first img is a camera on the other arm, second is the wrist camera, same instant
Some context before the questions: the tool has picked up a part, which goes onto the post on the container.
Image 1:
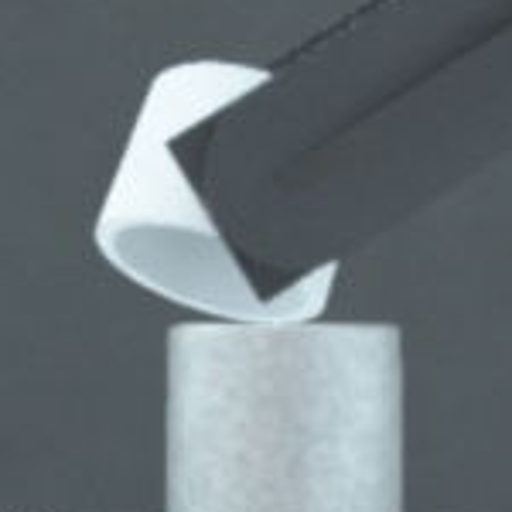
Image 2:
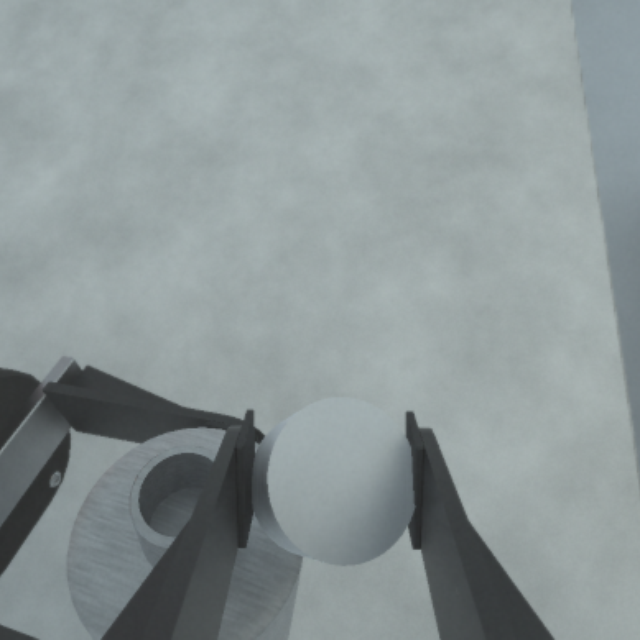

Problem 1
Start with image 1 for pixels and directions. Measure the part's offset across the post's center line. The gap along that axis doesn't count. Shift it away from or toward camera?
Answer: Toward

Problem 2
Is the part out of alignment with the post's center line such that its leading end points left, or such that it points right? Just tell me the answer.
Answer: Left

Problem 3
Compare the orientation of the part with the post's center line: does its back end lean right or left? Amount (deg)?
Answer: Right, 17 degrees

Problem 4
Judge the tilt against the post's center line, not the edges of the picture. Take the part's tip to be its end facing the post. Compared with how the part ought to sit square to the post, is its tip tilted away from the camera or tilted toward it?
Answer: Toward it

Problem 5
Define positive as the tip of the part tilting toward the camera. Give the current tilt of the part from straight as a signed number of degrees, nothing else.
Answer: 17
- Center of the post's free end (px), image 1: (284, 326)
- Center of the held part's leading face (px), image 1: (208, 273)
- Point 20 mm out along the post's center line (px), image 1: (284, 130)
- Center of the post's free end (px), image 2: (182, 492)
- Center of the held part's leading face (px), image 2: (315, 481)
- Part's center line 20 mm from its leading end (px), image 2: (343, 477)
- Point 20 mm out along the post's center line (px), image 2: (174, 450)
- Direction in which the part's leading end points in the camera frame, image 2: [-0.28, 0.39, 0.88]
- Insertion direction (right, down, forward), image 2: [-0.09, 0.71, 0.70]
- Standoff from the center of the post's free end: 7.2 mm
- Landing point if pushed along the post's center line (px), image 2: (313, 495)
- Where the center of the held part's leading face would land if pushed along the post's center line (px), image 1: (207, 331)

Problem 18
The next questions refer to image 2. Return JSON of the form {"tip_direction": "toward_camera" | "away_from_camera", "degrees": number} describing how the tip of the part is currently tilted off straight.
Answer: {"tip_direction": "away_from_camera", "degrees": 23}
